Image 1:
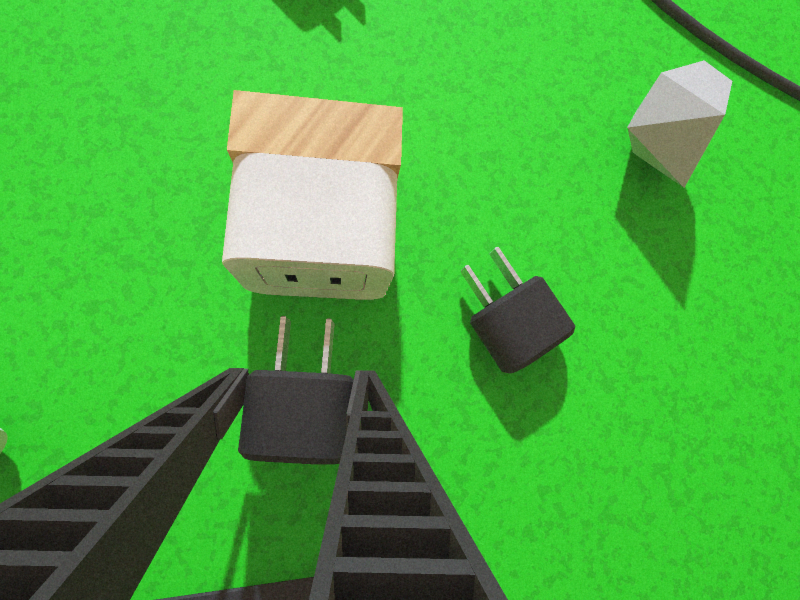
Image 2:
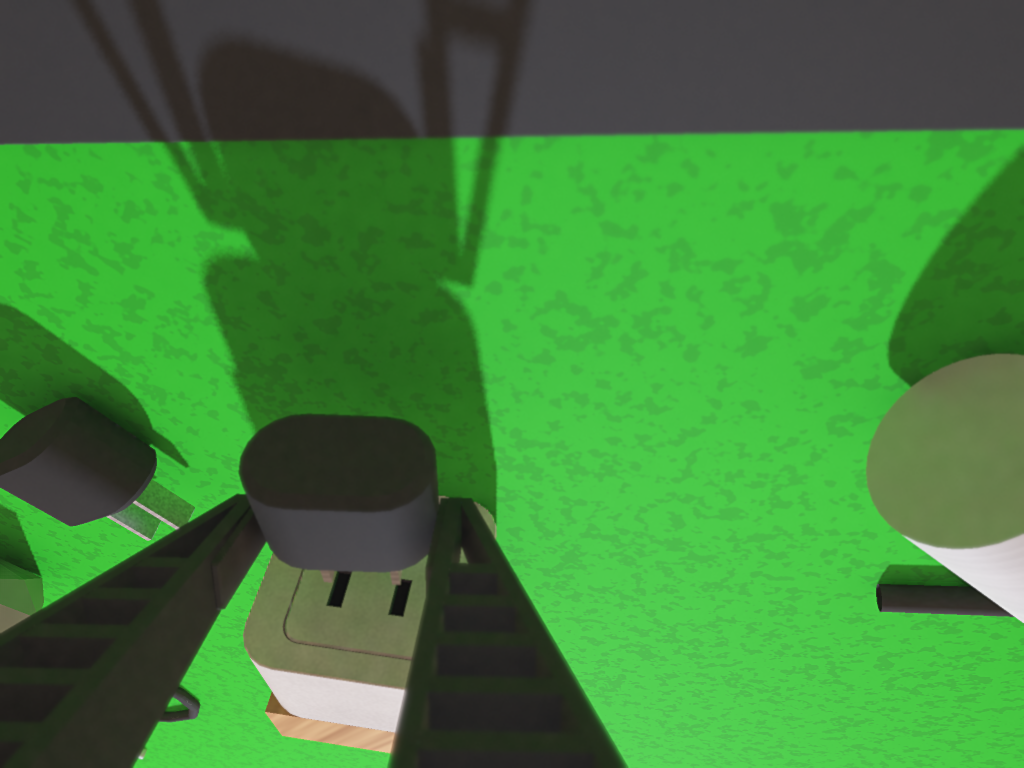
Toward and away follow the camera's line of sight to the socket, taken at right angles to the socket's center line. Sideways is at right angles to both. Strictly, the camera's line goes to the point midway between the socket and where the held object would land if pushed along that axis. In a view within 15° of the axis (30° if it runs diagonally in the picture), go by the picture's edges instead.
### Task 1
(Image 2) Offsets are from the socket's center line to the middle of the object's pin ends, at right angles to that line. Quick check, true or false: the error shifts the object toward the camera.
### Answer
True
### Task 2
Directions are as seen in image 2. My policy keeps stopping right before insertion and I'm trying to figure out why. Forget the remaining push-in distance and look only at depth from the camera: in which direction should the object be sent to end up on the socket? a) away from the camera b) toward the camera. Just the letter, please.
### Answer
a
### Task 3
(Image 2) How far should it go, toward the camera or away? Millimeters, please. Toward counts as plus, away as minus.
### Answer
-1 mm
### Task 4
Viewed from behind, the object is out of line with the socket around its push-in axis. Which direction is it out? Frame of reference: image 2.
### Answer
Counterclockwise
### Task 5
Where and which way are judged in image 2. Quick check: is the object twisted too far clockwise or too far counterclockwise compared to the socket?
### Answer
counterclockwise
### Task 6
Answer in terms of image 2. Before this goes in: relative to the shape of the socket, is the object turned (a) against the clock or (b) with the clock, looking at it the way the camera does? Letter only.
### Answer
a
